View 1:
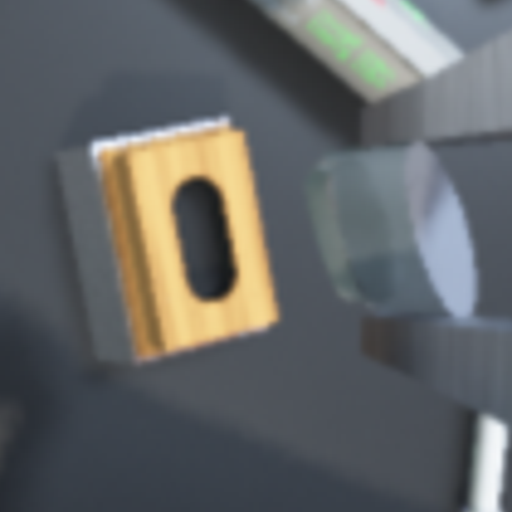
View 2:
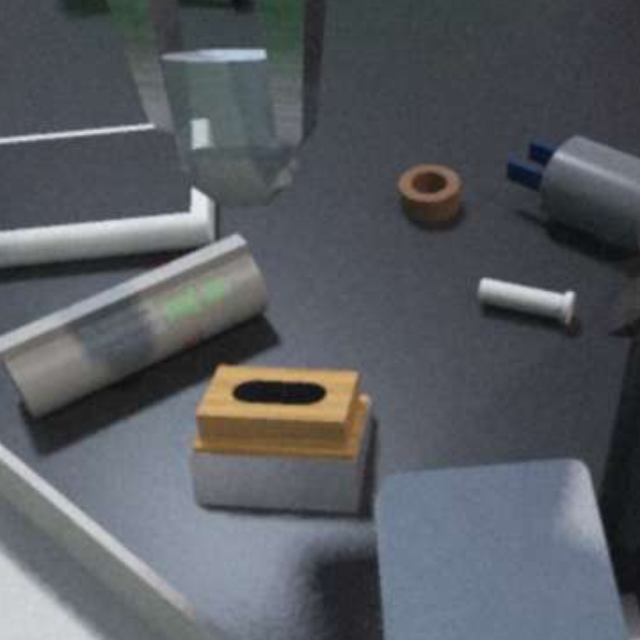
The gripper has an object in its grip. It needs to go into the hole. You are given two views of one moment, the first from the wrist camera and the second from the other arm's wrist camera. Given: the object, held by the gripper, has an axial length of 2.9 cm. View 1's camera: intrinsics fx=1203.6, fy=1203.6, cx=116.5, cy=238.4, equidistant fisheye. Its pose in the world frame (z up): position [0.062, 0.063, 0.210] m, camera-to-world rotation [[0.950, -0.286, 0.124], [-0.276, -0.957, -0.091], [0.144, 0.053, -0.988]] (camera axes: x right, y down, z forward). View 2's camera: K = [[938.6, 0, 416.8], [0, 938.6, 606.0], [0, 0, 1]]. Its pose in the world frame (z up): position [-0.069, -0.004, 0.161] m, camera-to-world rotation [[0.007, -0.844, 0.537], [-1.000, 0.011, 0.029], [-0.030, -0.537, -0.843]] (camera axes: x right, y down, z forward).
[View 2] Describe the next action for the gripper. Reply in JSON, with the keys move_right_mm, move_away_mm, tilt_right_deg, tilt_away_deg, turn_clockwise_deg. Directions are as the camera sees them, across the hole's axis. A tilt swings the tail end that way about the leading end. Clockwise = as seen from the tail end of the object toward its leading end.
{"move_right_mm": 2.6, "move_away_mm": 2.0, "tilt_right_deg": 0, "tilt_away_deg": 0, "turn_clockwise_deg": 9}
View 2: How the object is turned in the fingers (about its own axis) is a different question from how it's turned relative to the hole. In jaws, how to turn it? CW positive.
+21°
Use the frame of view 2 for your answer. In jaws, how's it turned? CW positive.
-21°
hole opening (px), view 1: [205, 239]
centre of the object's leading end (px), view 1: [327, 231]
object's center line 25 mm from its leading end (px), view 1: [425, 231]
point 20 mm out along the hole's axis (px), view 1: [255, 239]
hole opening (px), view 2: [279, 392]
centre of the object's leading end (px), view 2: [243, 203]
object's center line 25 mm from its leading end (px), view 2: [226, 75]
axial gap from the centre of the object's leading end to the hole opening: 48.3 mm
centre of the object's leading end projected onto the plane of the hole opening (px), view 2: [269, 397]
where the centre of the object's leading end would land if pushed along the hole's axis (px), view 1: [190, 232]
